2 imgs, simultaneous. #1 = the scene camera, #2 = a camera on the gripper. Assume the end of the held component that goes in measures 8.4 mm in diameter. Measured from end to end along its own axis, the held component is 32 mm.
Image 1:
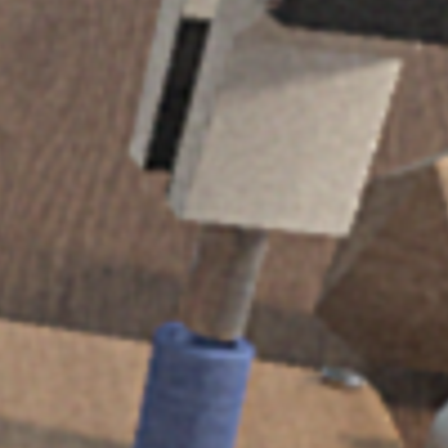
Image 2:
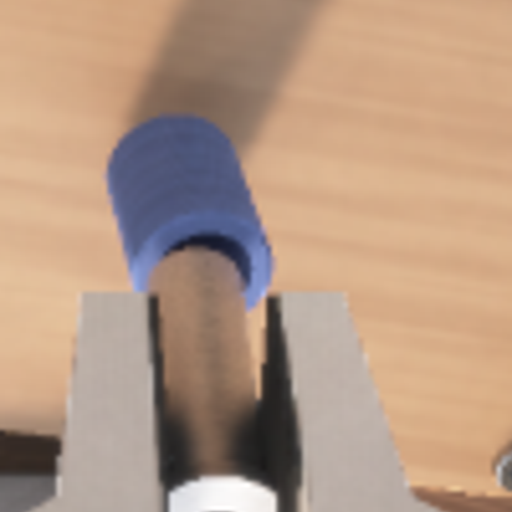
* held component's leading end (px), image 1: (210,324)
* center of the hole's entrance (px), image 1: (204,338)
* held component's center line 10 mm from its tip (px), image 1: (228,252)
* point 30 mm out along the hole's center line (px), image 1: (248,109)
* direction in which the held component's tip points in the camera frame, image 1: [-0.19, 0.93, 0.31]
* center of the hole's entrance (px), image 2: (203,274)
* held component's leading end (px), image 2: (194,289)
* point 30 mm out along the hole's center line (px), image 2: (271,491)
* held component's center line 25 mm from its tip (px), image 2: (211,473)
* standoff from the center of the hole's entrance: 2 mm
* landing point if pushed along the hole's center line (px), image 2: (189,274)
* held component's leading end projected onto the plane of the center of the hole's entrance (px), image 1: (207,341)

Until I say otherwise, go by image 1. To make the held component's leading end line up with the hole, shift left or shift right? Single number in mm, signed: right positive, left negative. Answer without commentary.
0

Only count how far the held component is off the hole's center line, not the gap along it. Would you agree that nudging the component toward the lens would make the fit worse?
Yes

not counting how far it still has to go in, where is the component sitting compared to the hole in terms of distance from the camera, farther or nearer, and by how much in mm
nearer, 1 mm

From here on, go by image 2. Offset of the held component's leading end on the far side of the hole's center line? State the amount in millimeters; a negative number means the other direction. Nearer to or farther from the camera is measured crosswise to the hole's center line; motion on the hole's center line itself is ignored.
0

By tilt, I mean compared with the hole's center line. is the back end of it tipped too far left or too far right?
left
